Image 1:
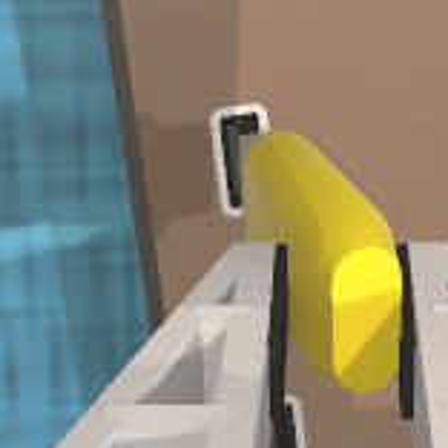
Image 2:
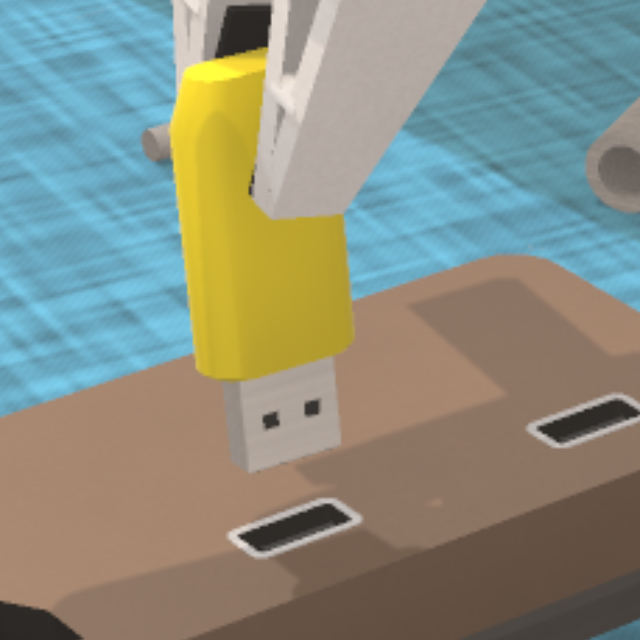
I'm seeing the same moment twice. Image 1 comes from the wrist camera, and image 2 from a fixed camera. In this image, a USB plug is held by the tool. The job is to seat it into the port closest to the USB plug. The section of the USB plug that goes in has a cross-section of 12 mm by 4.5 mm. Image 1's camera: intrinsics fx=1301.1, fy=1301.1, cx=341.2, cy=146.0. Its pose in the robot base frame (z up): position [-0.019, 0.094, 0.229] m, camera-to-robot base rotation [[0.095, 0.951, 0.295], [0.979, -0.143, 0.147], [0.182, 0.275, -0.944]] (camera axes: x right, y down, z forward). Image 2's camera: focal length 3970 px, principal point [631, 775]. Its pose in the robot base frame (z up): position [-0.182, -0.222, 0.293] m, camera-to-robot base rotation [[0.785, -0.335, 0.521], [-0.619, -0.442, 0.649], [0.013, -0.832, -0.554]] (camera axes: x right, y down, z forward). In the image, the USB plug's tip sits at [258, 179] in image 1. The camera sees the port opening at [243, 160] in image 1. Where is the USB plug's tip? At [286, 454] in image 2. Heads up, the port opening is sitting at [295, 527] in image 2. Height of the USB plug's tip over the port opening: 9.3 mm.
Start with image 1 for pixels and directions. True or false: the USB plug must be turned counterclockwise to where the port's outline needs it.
True
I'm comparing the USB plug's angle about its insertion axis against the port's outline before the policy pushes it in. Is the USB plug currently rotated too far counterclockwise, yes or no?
No.
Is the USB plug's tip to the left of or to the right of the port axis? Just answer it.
Right
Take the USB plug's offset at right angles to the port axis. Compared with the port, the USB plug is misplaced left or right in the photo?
Right
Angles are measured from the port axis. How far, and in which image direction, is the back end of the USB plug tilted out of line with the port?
5.5° to the right
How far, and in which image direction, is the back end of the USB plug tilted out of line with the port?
5.5° to the right
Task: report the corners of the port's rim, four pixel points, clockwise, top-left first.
[218, 117], [257, 111], [268, 203], [230, 209]
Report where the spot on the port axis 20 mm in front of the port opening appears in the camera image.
[262, 209]
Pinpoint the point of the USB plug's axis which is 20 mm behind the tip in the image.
[297, 230]
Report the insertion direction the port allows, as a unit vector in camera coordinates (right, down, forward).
[-0.18, -0.27, 0.94]
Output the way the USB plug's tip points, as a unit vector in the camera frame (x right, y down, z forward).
[-0.28, -0.26, 0.93]
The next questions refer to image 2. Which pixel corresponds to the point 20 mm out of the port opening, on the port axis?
[288, 371]
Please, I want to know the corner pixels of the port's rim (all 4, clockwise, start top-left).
[235, 535], [328, 502], [354, 520], [261, 554]
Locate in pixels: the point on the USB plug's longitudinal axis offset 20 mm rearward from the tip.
[269, 289]
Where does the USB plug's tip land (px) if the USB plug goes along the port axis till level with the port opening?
[289, 525]
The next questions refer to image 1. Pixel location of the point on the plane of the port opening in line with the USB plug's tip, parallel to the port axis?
[249, 158]
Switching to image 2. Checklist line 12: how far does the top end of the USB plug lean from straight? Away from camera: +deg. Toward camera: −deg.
4.6°
